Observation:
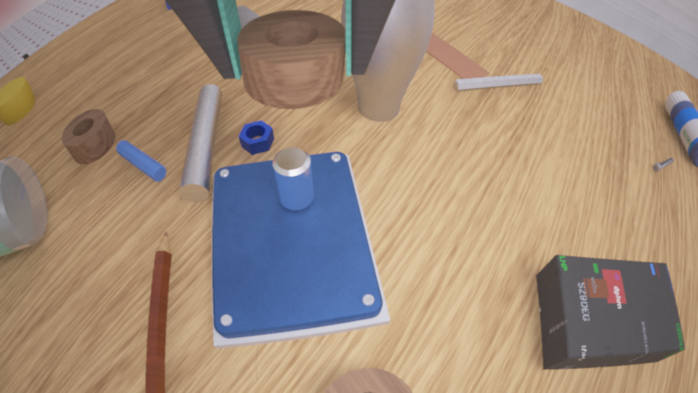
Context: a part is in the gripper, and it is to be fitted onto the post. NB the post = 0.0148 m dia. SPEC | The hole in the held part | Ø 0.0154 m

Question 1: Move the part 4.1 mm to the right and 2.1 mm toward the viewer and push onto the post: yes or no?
No. That move goes the wrong way. Tilt the part's top 2° to the left, pivoting on its lower end. Move the part 4.1 mm to the left and 2.1 mm toward the viewer. Then slide it straight on.
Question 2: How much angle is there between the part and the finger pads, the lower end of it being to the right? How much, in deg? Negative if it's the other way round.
-4
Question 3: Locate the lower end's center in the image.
(293, 77)
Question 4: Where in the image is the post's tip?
(291, 158)
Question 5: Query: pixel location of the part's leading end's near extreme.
(297, 109)
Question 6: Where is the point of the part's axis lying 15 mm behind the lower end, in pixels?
(291, 37)
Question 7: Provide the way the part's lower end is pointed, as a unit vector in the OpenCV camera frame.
[-0.07, 0.58, 0.81]
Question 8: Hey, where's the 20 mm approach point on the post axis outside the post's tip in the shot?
(285, 119)
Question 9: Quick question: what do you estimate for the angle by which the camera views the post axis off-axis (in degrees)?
43°
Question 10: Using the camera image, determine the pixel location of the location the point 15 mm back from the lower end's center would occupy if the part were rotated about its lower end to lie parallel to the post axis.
(289, 36)
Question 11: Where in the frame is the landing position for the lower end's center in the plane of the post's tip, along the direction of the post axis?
(301, 153)
